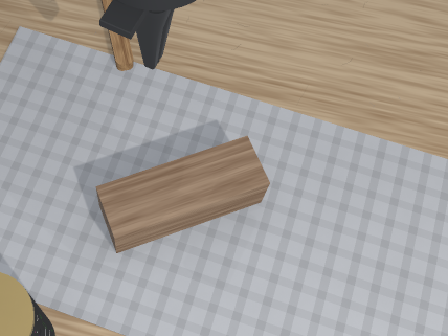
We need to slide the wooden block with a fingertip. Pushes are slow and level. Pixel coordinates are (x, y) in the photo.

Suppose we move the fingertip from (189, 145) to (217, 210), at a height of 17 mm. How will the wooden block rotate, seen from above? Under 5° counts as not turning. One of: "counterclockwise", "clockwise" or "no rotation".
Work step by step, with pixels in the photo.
In the photo, it goes mostly down.
The center of mass is at (181, 194).
The push's line passes right of the center of mass.
Pushing down, right of the center of mass, turns it clockwise.
Answer: clockwise
